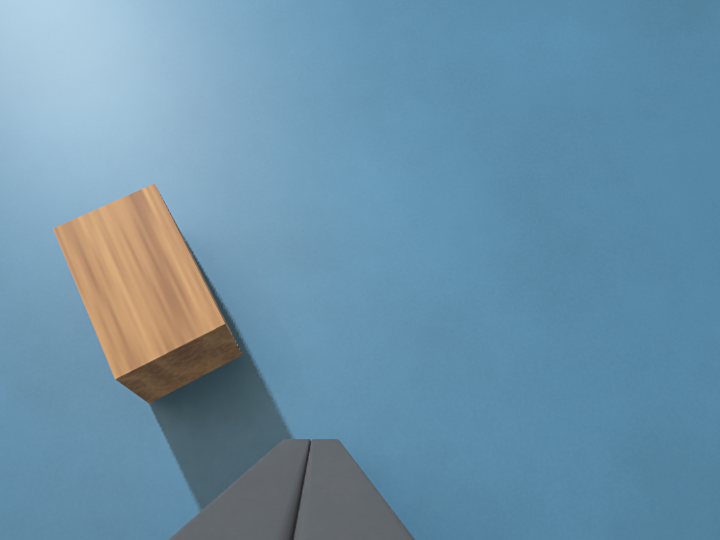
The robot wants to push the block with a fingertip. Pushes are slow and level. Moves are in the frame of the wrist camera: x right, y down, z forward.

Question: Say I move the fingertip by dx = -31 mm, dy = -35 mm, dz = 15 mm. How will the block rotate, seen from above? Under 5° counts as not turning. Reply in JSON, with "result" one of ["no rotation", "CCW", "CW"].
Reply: {"result": "CCW"}
